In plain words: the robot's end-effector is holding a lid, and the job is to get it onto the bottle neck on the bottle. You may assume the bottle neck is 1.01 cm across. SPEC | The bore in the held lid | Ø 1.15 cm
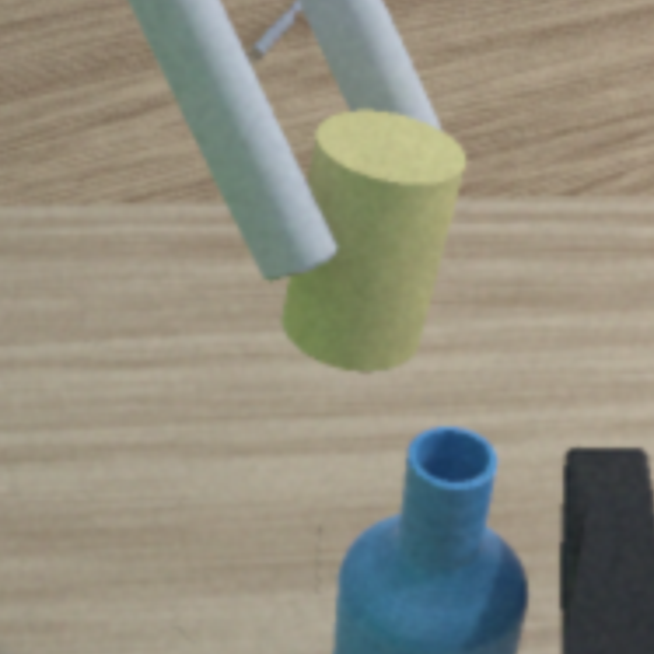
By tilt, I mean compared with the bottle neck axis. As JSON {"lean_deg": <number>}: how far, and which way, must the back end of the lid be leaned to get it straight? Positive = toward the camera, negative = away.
{"lean_deg": 4}
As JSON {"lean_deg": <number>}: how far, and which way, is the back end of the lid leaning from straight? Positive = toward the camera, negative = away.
{"lean_deg": -4}
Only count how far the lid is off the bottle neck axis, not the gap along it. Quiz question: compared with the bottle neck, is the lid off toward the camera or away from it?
Away from it
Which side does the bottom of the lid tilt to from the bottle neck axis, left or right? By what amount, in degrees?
left, 6 degrees
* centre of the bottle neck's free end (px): (452, 456)
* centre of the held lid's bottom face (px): (350, 330)
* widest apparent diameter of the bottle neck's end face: 91 px
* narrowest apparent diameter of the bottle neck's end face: 62 px
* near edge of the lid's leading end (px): (344, 371)
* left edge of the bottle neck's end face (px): (407, 451)
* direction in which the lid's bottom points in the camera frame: [-0.23, 0.81, 0.55]
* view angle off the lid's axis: 56 degrees
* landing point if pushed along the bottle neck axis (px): (345, 403)
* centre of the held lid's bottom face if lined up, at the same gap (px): (463, 383)
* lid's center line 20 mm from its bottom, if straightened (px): (363, 175)
